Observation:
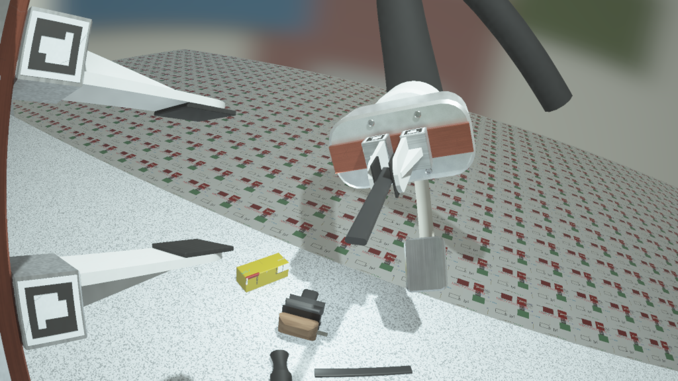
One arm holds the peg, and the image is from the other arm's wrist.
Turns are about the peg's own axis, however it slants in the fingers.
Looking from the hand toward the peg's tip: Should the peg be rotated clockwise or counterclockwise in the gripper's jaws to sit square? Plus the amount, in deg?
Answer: Clockwise, 15 deg
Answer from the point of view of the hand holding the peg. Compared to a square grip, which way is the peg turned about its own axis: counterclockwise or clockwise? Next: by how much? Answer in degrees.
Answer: Counterclockwise, 15 deg
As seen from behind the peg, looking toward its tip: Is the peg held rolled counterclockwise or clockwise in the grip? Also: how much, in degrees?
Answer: Counterclockwise, 15 deg
